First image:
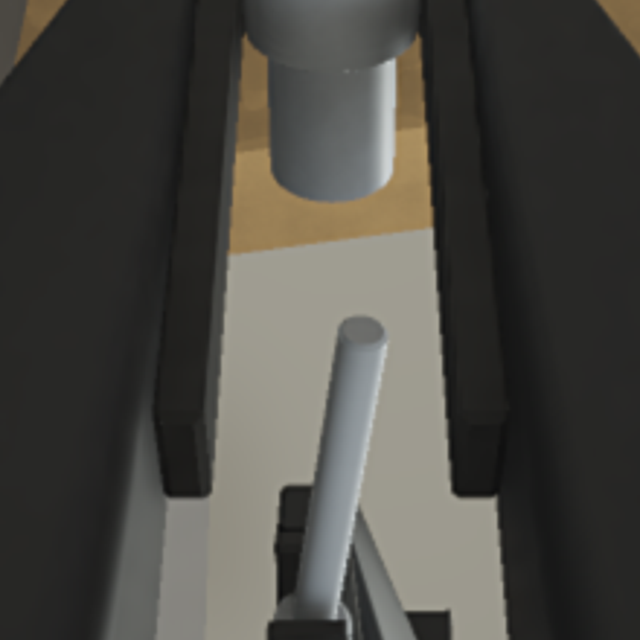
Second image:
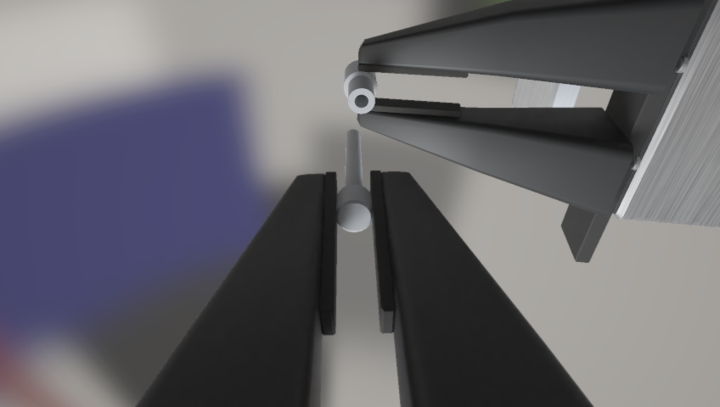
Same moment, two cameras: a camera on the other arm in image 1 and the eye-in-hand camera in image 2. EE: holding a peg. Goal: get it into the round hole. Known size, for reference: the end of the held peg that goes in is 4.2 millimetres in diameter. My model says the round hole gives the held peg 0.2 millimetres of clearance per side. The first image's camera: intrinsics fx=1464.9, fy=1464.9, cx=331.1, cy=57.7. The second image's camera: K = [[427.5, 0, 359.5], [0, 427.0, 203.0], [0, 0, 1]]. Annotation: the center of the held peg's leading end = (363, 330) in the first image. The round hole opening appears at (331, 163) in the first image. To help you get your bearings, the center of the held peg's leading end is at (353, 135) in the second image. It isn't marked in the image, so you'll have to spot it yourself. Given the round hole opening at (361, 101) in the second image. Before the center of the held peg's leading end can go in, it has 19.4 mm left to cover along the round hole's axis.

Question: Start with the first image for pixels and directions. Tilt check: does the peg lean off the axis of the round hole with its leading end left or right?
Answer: right

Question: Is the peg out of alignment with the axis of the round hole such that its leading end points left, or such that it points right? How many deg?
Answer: right, 7°

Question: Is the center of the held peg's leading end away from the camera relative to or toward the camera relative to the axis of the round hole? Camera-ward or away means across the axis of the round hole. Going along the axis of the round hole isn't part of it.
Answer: away

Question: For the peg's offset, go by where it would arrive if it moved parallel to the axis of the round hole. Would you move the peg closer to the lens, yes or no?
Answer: Yes

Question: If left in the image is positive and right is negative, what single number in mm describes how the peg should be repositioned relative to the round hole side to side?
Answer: +2.6 mm
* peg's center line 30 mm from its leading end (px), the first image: (323, 563)
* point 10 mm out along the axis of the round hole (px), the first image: (331, 267)
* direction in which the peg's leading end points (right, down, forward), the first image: [0.11, -0.83, -0.55]
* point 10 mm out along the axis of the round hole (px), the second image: (362, 114)
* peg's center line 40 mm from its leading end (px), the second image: (354, 201)
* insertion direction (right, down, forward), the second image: [-0.02, -0.59, 0.80]
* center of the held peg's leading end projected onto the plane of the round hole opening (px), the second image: (352, 108)
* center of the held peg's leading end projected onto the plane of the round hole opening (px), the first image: (366, 139)

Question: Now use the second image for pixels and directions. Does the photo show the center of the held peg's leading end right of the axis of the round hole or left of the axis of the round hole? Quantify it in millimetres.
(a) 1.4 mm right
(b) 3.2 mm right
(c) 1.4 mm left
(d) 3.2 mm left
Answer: d

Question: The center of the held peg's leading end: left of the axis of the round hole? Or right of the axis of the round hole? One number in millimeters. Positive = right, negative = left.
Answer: -3.2

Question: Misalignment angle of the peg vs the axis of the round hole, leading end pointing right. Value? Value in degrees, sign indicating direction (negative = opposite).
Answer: 0
